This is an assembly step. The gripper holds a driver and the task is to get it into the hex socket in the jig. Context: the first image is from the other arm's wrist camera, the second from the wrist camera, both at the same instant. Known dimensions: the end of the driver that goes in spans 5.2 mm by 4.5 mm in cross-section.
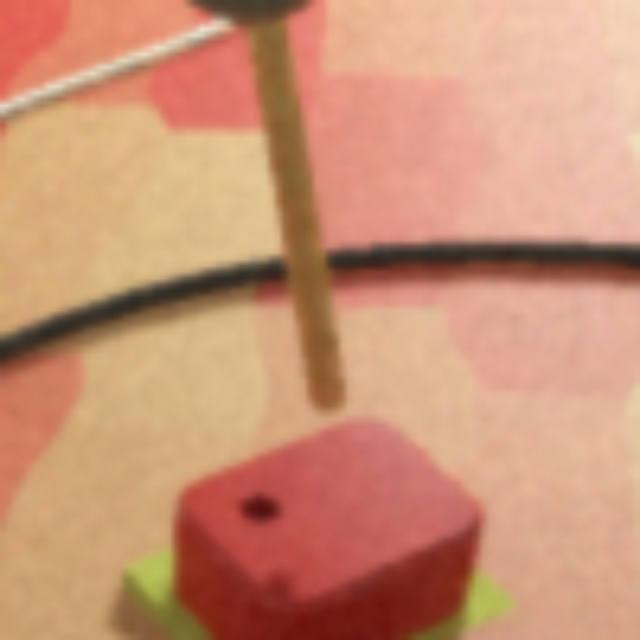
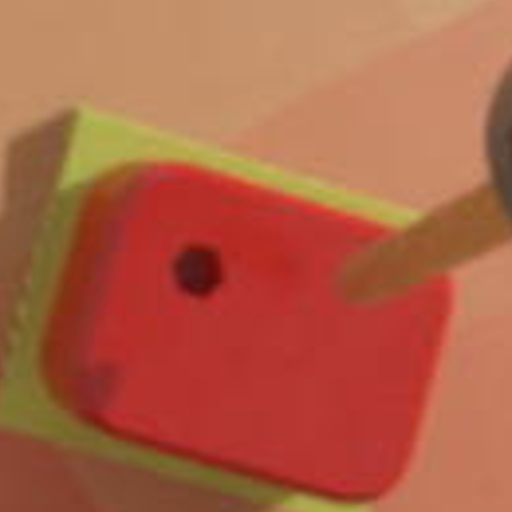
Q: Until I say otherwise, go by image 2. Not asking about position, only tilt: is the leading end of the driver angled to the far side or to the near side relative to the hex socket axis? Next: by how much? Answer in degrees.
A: far side, 6°

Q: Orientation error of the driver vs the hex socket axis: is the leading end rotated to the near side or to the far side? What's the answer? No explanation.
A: far side

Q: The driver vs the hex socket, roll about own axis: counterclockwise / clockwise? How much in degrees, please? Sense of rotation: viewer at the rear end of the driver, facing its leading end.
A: counterclockwise, 18°

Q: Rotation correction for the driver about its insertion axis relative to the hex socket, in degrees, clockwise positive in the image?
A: +18

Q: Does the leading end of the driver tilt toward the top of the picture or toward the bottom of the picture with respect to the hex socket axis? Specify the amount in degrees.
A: down, 11°

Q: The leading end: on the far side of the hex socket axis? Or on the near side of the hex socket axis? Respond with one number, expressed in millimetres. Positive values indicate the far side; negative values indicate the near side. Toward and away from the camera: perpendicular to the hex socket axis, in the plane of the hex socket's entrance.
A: +13.1

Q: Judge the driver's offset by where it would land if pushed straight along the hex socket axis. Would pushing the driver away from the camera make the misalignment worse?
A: Yes
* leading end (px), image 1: [328, 405]
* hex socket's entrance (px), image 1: [260, 508]
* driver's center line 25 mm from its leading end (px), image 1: [303, 245]
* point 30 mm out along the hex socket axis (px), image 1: [276, 329]
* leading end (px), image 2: [358, 283]
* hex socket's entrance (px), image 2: [198, 271]
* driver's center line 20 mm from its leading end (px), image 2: [423, 250]
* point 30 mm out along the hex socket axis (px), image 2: [295, 292]
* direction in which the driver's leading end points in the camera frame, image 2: [-0.10, 0.27, 0.96]
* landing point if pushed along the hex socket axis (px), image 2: [321, 276]
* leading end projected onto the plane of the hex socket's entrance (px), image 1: [322, 463]
